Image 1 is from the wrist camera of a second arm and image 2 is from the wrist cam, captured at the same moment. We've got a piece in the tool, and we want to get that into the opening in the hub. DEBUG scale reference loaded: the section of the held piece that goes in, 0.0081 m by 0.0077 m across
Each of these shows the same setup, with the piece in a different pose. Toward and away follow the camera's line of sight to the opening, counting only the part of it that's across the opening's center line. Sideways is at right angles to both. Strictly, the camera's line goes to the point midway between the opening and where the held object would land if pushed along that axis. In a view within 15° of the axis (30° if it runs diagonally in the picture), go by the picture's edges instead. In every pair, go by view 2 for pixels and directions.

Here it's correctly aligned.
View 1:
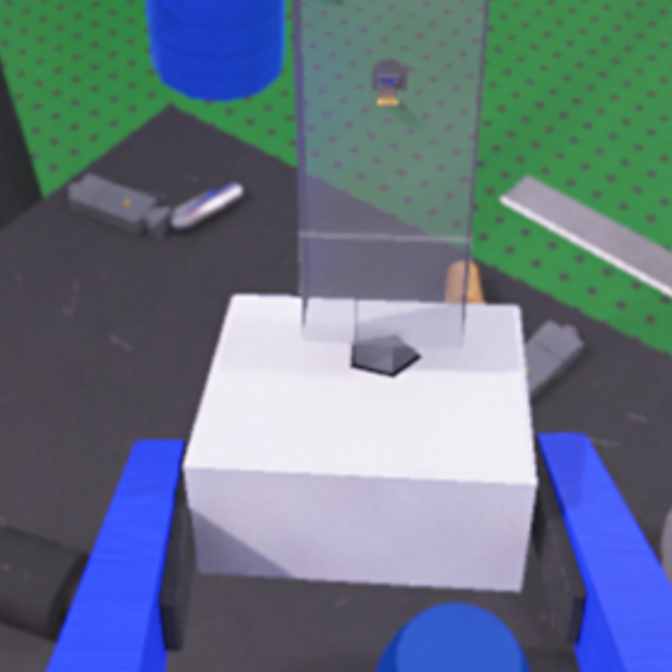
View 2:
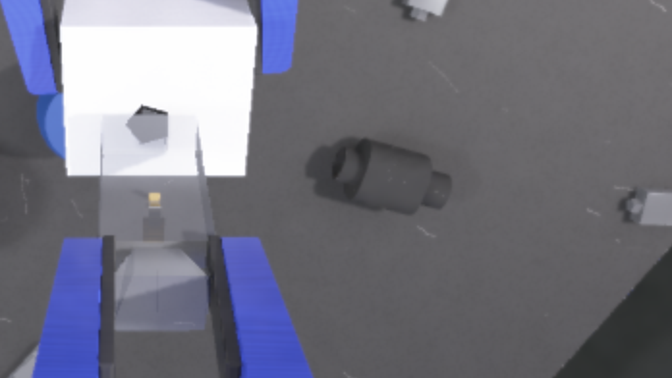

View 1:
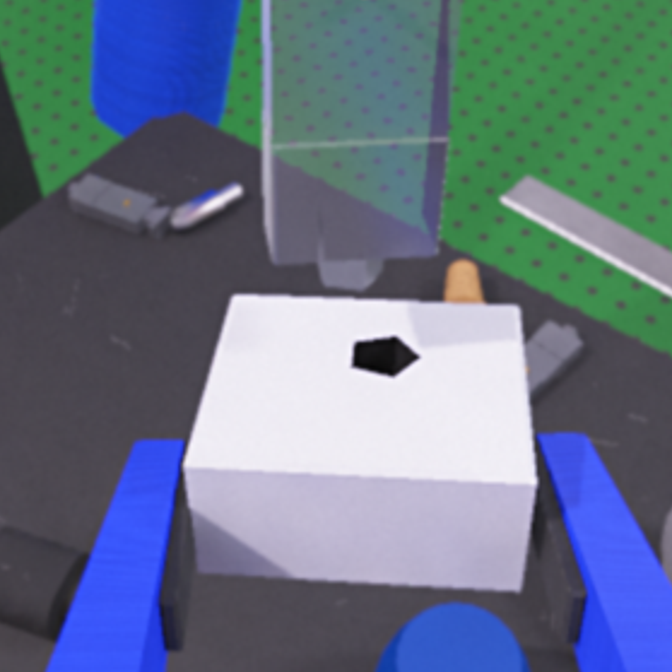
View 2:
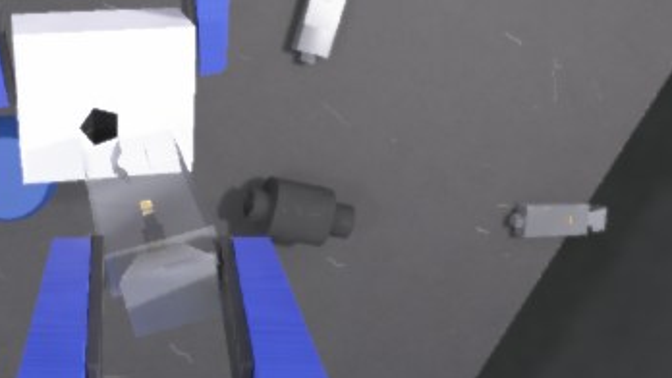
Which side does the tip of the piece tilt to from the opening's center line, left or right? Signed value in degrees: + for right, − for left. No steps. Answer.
2
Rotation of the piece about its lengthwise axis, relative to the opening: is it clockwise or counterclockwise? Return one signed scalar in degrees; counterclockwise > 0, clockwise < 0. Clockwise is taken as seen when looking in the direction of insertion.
13
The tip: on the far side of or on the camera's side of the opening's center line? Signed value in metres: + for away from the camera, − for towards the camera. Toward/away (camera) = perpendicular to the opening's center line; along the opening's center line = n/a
0.003
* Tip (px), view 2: [128, 152]
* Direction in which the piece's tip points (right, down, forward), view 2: [-0.14, -0.43, 0.89]

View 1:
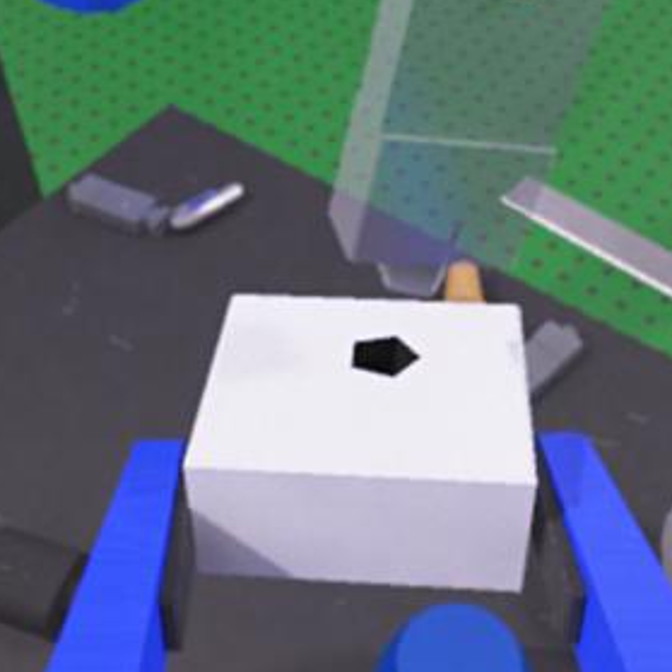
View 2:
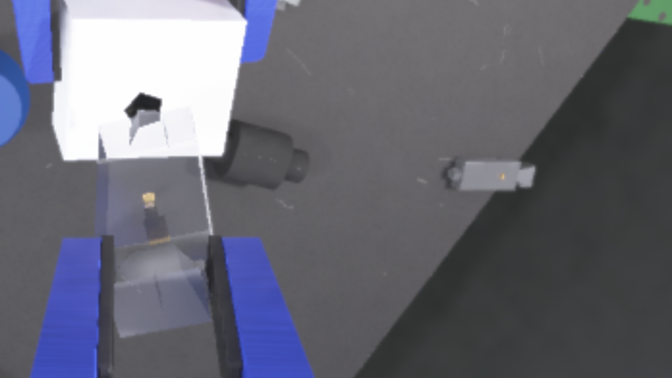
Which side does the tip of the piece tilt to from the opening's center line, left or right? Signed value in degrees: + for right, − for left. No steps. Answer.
11
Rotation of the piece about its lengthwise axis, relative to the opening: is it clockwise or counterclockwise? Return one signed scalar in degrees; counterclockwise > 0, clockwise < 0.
18
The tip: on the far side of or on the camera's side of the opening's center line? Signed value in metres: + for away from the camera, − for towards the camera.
-0.005
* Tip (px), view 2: [148, 124]
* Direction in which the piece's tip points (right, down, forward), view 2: [-0.03, -0.54, 0.84]

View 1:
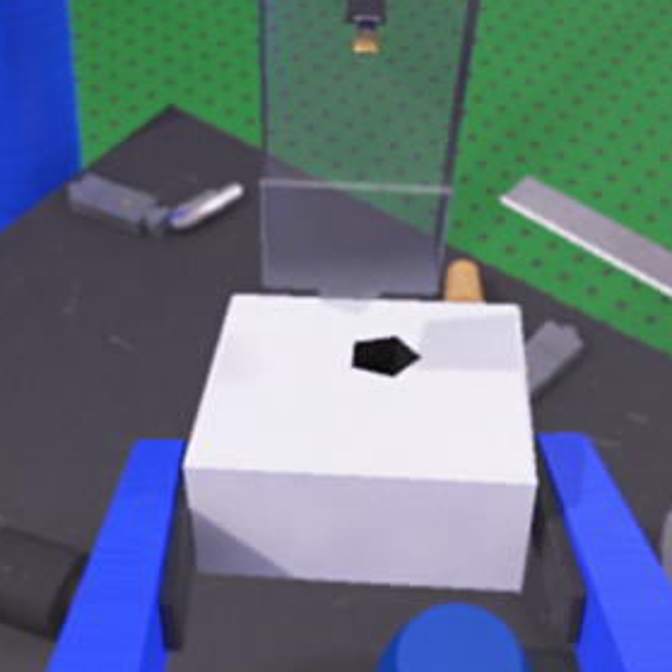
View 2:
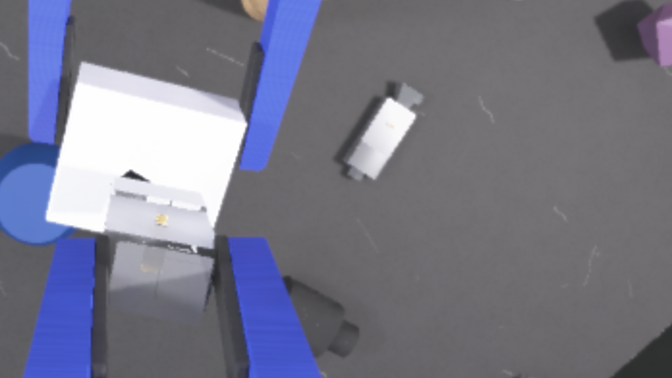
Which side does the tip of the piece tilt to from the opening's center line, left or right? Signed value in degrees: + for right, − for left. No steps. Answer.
0
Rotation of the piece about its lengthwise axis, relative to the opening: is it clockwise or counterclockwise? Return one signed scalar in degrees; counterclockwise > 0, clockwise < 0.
3
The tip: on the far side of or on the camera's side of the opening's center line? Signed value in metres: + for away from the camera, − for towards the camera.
-0.002
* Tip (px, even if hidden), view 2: [153, 202]
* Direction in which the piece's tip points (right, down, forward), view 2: [-0.01, -0.21, 0.98]

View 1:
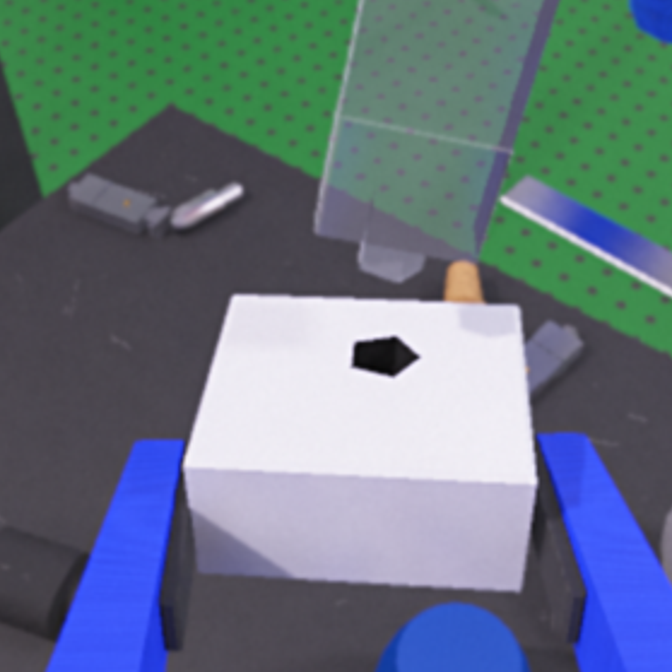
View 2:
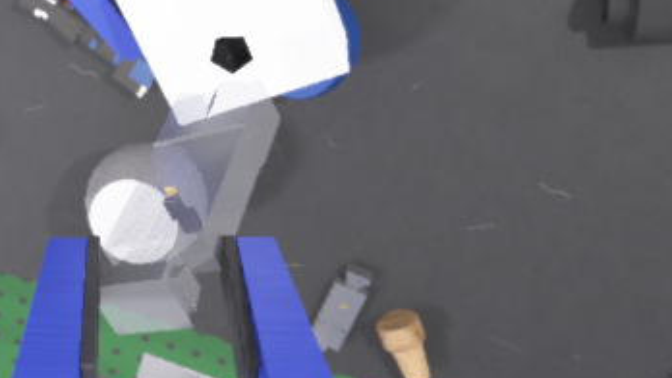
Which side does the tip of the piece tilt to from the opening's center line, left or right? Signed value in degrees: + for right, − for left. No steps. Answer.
10
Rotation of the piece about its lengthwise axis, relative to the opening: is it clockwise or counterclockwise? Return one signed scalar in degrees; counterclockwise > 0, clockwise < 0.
2
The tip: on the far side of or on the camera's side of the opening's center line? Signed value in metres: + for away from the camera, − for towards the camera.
0.003
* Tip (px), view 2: [233, 95]
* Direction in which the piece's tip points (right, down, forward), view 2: [0.32, -0.65, 0.69]
